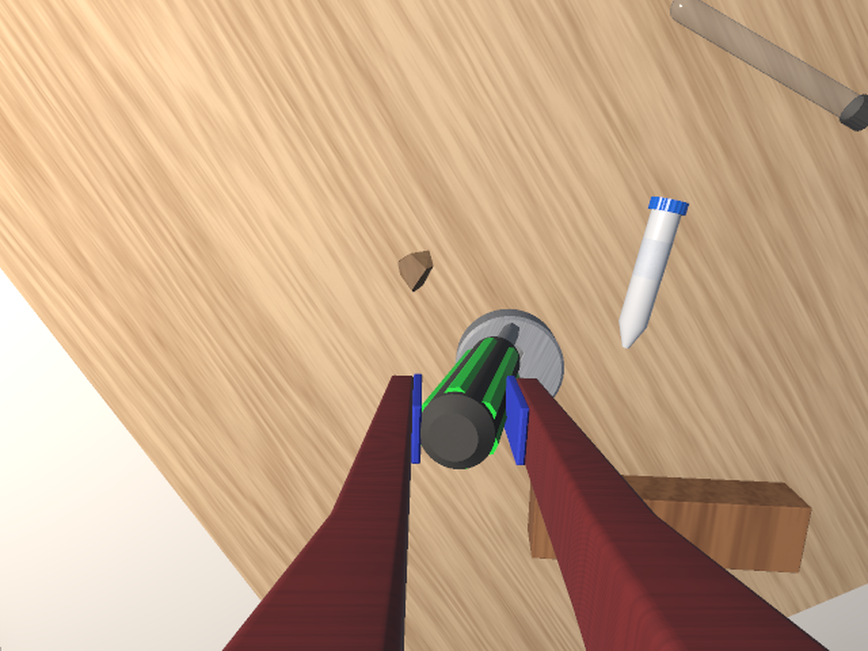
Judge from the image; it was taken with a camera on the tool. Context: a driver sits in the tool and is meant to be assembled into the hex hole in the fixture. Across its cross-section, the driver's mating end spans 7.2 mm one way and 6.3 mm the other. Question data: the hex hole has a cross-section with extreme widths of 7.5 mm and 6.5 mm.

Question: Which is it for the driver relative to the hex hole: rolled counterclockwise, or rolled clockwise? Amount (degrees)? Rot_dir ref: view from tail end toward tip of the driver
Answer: Counterclockwise, 22 deg
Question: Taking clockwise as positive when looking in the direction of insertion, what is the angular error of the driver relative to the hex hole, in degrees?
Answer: -22°
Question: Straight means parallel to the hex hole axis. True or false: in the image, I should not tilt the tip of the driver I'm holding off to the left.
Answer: False
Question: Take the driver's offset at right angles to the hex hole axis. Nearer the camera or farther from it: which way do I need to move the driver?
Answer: Farther from it.
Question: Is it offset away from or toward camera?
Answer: Toward
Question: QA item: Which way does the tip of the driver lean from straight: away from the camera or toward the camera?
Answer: The tip leans 6° away from the camera.
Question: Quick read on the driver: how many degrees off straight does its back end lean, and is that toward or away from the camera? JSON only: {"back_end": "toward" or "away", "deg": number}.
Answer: {"back_end": "toward", "deg": 6}
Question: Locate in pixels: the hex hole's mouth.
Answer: (515, 354)
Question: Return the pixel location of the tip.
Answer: (511, 330)
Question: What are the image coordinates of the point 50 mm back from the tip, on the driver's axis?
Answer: (496, 357)
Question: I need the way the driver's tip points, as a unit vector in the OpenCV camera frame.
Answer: [0.22, -0.18, 0.96]
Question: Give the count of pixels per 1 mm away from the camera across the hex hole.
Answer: 2.2
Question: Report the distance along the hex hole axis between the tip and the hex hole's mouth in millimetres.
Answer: 12.2 mm
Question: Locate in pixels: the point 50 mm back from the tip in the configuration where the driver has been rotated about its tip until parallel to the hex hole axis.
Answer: (520, 367)
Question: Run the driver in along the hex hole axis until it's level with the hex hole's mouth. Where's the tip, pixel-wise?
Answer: (509, 324)
